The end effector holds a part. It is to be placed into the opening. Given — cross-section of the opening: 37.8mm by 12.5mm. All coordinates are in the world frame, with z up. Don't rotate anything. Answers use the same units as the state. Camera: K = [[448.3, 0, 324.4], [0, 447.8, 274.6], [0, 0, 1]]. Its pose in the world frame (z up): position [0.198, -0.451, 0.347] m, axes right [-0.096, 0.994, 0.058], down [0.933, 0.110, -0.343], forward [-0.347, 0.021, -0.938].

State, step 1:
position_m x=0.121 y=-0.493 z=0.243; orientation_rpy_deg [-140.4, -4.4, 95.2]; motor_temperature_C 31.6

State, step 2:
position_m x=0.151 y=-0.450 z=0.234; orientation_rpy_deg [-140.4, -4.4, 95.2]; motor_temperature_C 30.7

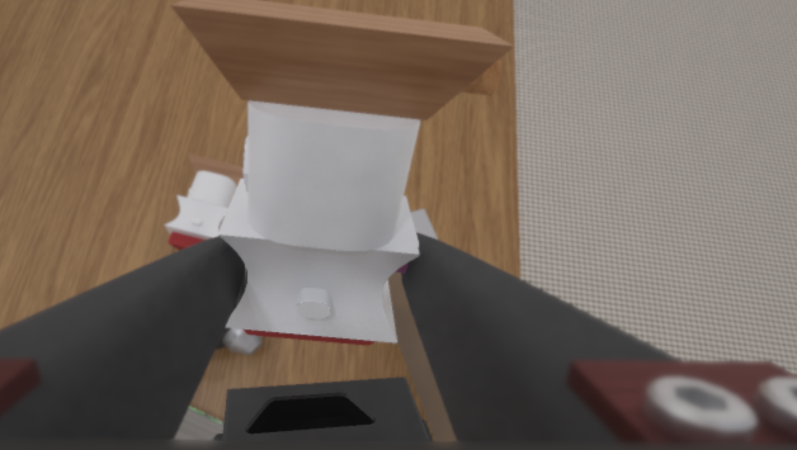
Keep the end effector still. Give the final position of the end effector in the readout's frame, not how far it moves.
x=0.151 y=-0.450 z=0.234

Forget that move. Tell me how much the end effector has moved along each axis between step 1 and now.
x=0.030 y=0.043 z=-0.009

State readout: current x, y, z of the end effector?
x=0.151 y=-0.450 z=0.234

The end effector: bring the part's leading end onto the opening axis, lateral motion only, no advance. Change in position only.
x=0.005 y=0.000 z=0.004
